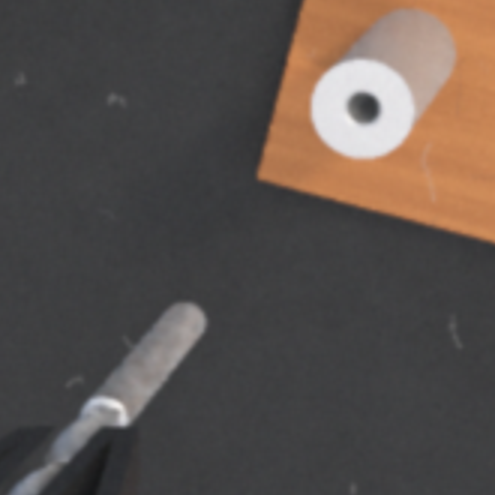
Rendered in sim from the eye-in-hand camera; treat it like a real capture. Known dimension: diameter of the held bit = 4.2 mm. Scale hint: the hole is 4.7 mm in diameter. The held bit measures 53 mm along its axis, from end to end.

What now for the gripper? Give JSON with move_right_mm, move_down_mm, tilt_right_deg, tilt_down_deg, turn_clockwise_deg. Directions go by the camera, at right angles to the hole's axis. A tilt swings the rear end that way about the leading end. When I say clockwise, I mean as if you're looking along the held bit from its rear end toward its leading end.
{"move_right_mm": -0.1, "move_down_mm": 0.1, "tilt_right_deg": 0, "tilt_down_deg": 0, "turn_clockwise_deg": 0}
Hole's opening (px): (362, 109)
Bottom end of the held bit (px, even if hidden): (185, 320)
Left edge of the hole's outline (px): (345, 109)
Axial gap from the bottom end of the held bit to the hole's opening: 78.7 mm
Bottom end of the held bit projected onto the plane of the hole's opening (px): (363, 108)
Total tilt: 0°
